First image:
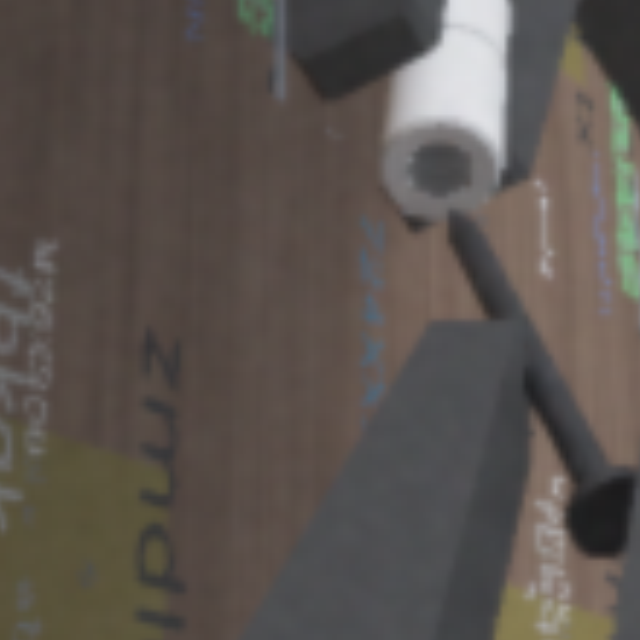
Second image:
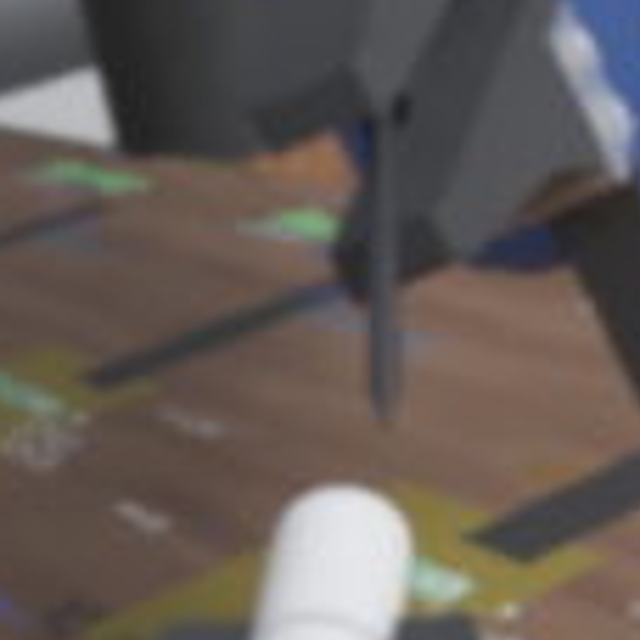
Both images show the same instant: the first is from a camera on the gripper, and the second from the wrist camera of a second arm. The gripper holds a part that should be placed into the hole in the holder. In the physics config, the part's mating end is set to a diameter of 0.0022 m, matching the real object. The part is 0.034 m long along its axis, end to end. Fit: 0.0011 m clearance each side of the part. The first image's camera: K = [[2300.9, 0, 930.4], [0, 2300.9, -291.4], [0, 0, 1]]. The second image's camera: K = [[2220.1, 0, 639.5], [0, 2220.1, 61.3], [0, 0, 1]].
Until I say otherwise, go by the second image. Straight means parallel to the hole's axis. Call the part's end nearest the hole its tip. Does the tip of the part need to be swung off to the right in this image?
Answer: No.

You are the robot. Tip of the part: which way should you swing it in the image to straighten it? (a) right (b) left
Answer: b

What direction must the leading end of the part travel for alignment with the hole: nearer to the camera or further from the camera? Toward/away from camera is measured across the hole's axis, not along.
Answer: further

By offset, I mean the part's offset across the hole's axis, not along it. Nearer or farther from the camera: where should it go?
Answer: farther

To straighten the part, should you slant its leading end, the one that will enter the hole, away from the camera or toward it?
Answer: toward

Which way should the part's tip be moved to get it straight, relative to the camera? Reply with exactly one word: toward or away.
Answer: toward

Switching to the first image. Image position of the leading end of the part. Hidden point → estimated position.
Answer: (451, 209)

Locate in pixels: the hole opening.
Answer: (440, 171)

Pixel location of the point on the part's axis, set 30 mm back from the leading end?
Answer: (591, 474)

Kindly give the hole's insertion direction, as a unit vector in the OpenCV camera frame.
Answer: [-0.15, -0.35, 0.93]

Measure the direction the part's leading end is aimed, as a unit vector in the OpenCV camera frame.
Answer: [-0.43, -0.28, 0.86]

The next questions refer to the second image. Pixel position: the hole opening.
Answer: (342, 542)

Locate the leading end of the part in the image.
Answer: (385, 427)

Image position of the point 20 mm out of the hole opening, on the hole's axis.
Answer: (374, 377)

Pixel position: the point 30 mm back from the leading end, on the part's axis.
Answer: (379, 132)

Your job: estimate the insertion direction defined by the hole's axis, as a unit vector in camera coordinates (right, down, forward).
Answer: [0.01, 0.38, -0.92]

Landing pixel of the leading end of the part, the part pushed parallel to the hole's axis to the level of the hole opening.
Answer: (371, 508)

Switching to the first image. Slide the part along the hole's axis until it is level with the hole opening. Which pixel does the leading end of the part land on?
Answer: (457, 133)

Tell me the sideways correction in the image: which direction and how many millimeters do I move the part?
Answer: Left, 1 mm

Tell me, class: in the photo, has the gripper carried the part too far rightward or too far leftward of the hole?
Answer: It has carried it too far rightward.
